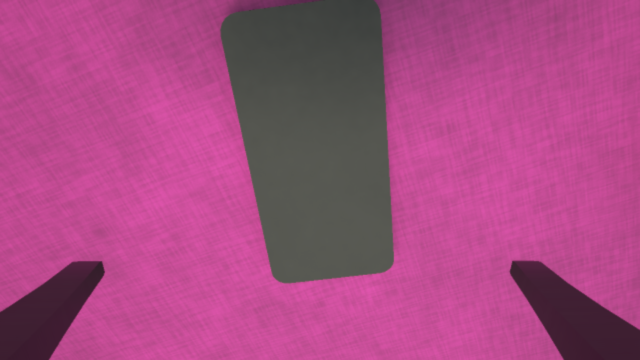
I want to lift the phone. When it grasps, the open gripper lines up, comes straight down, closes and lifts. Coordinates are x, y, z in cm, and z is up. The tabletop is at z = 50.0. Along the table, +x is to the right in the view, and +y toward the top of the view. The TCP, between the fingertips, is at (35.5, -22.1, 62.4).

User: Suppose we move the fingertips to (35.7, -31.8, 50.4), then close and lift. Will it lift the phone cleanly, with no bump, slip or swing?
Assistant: No.
